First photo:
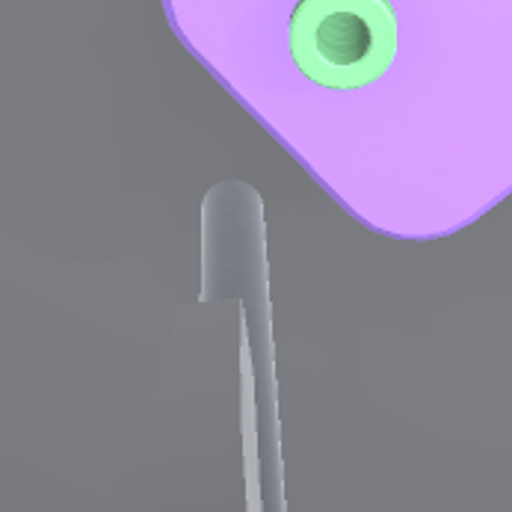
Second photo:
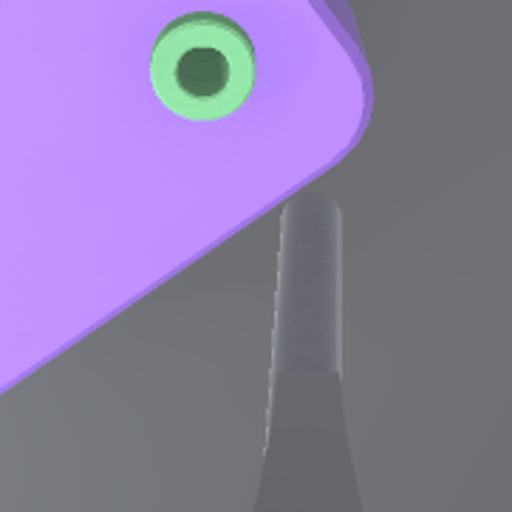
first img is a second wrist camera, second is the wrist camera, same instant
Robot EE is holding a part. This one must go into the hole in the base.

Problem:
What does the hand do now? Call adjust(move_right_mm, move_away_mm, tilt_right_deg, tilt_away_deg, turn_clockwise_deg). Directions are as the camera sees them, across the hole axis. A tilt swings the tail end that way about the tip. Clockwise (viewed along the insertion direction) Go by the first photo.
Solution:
adjust(8.8, -2.4, -5, 4, 0)
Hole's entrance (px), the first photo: (342, 40)
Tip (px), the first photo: (232, 208)
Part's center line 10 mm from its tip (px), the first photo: (233, 254)
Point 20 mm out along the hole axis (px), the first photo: (339, 110)
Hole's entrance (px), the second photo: (203, 72)
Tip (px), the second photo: (311, 218)
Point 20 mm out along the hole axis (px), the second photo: (206, 142)
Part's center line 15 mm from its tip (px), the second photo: (308, 305)
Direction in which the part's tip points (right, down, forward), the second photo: [0.02, -0.52, 0.86]
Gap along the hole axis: 39.3 mm
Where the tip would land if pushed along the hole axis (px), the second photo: (286, 66)
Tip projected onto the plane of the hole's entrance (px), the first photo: (258, 53)
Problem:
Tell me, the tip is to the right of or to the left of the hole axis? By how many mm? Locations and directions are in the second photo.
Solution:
9.2 mm right
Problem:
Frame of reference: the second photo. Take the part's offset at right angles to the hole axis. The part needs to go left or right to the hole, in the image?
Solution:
Left
